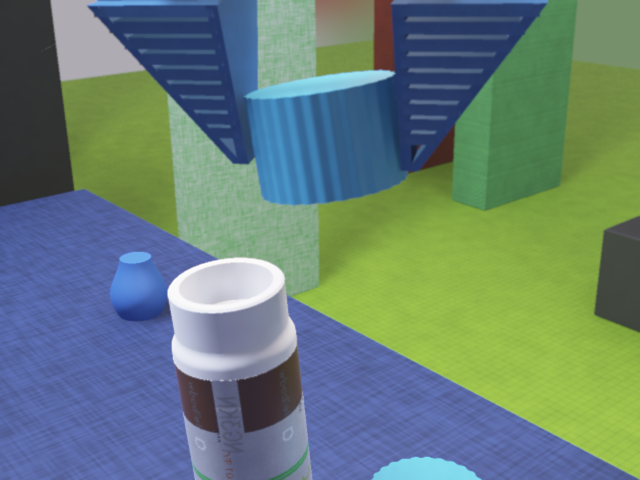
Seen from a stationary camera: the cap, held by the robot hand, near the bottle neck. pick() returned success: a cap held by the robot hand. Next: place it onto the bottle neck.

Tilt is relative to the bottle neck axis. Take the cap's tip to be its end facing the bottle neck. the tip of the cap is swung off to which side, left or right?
right
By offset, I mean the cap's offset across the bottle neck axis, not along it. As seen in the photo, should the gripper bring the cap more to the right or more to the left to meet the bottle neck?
It should bring it more to the left.
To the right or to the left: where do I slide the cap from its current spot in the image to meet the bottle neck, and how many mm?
To the left, 35.9 mm
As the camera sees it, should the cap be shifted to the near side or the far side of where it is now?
the far side
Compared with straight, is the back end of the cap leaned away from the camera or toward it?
Away from the camera
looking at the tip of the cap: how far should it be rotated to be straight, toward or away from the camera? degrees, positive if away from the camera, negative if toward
+8°
